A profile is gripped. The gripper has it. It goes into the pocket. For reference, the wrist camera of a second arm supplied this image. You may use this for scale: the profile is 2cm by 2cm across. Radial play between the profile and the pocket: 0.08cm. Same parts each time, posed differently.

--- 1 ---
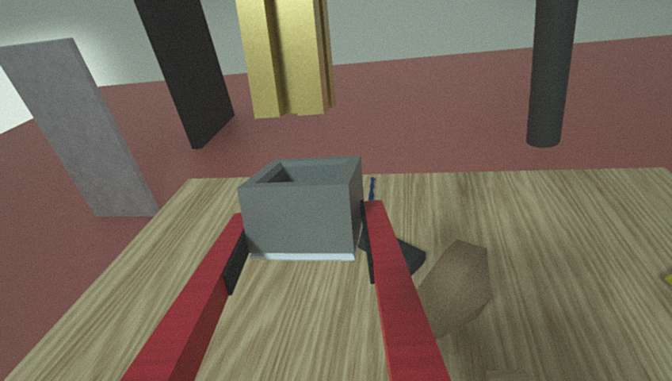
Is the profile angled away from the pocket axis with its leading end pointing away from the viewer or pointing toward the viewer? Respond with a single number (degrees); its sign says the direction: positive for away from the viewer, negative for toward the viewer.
0.4
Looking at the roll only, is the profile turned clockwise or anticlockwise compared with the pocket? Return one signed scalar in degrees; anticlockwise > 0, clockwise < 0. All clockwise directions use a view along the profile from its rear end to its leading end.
0.0
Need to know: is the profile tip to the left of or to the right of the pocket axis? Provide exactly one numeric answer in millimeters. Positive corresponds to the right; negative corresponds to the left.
0

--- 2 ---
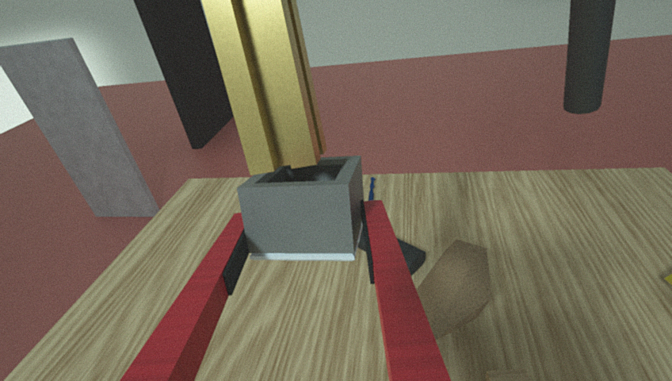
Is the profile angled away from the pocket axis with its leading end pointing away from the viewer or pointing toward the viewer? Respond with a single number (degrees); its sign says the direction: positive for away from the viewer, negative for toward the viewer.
-2.0
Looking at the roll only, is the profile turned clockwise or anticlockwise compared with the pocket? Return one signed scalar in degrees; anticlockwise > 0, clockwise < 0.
2.6
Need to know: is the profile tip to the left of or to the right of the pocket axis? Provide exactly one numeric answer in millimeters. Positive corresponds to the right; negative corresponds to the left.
-4

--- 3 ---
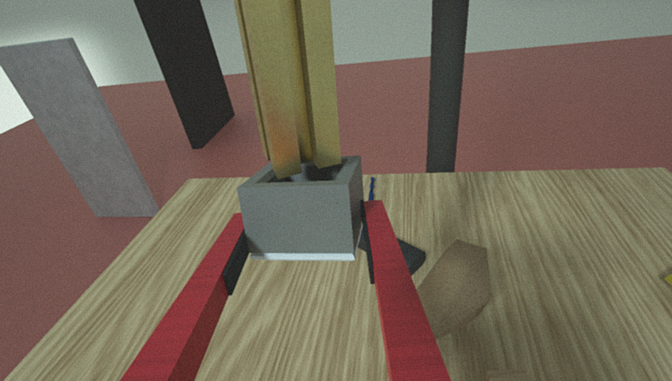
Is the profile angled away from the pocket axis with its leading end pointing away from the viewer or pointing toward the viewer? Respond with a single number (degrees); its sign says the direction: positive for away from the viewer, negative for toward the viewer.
14.1
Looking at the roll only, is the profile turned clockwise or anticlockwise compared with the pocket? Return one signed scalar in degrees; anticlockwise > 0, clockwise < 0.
31.0
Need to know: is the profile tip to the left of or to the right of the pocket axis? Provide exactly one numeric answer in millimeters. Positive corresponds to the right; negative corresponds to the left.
-1

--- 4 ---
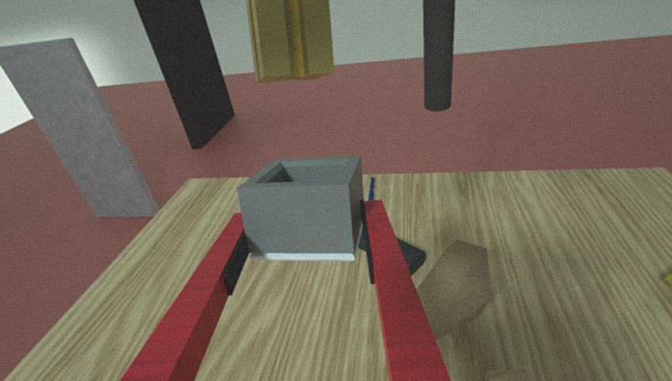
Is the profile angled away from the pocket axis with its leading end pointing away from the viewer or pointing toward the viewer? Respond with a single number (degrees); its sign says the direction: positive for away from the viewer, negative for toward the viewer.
-5.3
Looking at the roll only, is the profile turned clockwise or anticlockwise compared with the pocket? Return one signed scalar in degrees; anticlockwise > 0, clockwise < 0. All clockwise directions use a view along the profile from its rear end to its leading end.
28.5
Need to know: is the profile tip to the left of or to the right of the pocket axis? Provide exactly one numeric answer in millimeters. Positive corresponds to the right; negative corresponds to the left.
0

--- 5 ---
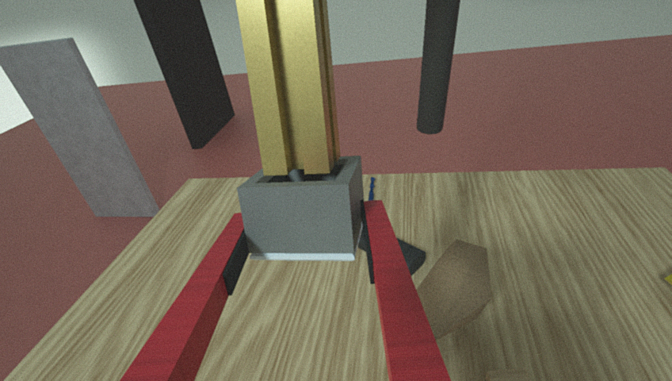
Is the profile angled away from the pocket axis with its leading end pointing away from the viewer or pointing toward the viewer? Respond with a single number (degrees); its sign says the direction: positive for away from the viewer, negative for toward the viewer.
0.0
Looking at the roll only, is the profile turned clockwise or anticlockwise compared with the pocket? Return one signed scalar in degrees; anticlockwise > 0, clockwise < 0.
0.0
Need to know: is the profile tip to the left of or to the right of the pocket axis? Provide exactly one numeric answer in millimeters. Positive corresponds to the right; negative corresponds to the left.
0

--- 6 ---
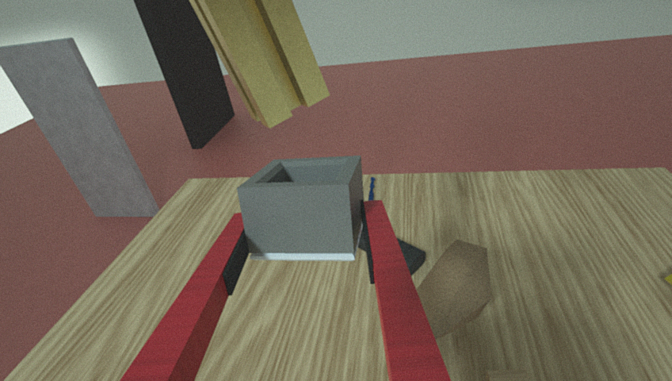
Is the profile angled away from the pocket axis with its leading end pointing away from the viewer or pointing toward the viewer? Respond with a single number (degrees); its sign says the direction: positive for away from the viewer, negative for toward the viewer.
10.0
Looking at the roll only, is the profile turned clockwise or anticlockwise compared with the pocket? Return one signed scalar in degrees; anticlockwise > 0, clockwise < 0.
35.2
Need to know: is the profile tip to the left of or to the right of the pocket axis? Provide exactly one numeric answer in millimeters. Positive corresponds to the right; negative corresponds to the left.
-3
